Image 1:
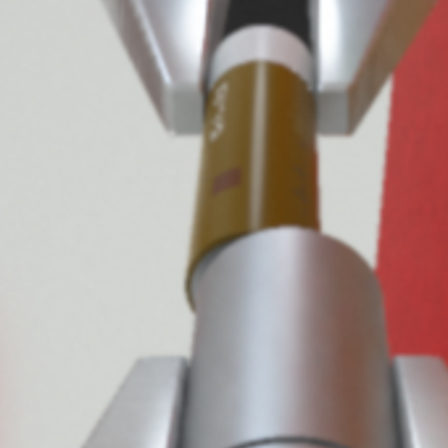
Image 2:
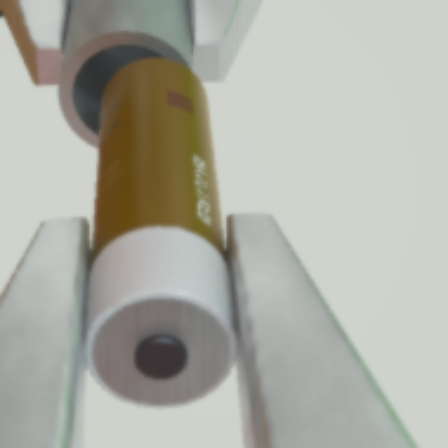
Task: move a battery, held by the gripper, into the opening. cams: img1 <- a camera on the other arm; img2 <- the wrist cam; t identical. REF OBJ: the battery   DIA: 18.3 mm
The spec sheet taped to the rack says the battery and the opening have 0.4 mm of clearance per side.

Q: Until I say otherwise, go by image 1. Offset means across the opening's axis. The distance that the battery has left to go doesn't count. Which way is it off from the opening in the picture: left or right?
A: Left

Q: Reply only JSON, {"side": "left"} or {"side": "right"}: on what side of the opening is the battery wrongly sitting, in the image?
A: {"side": "left"}

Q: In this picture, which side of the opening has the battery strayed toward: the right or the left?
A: It has strayed toward the left.
